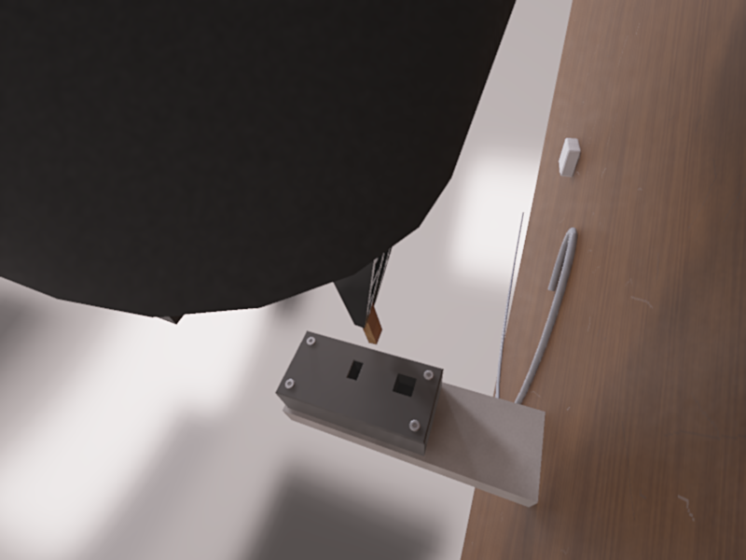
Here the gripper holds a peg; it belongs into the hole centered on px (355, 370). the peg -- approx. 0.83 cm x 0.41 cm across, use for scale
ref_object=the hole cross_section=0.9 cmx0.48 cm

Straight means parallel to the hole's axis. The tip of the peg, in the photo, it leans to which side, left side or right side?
right

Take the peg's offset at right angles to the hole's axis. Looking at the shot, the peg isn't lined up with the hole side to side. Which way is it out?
Right

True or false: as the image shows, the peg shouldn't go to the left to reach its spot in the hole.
False

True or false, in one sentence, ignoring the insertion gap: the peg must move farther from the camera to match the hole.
False, it must not move farther from the camera.

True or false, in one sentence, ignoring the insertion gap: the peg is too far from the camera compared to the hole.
True, it is too far from the camera.

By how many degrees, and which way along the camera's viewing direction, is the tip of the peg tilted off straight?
3° toward the camera
